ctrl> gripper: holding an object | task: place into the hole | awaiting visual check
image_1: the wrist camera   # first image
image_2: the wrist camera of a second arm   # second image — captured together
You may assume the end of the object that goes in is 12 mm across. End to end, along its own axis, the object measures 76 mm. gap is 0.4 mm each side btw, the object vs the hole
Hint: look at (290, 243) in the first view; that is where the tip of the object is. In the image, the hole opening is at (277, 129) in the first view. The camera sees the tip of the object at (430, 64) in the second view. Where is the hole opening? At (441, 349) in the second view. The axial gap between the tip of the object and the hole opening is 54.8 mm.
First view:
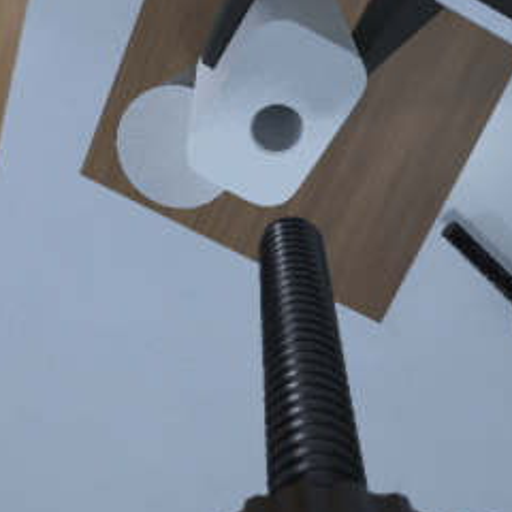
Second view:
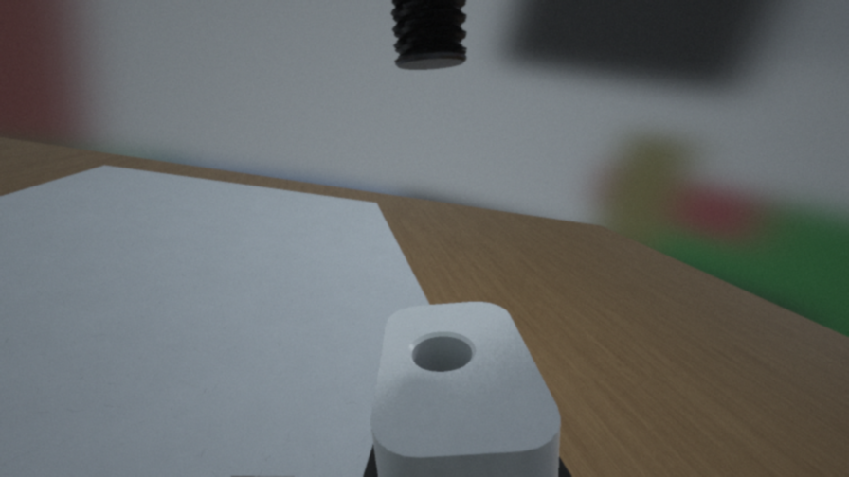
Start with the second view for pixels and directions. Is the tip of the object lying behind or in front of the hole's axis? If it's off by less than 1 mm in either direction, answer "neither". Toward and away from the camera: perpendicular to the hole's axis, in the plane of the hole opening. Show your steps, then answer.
The second view: tip at (430, 64), hole at (441, 349)
The first view: tip at (290, 243), hole at (277, 129)
Let g be the gap along the axis, d the offset away from the second view's camera, and s the offset to the right in the second view
s ≈ 1.5 mm
In the second view it looks 44.2 mm out along the axis: 0.83 g + 0.56 d - 0.01 s = 44.2
In the first view it looks 0.1 mm across the axis (right is positive): -0.62 d - 0.78 s = 0.1
Solving: g = 54.7 mm, d = -2.0 mm
=> in front
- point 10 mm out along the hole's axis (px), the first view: (279, 147)
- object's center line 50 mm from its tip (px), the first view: (313, 455)
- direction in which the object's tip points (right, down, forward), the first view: [0.04, -0.35, 0.94]
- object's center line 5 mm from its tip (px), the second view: (429, 29)
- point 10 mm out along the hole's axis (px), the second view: (438, 307)
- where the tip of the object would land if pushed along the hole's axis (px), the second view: (448, 355)
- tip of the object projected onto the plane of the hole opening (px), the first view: (277, 120)
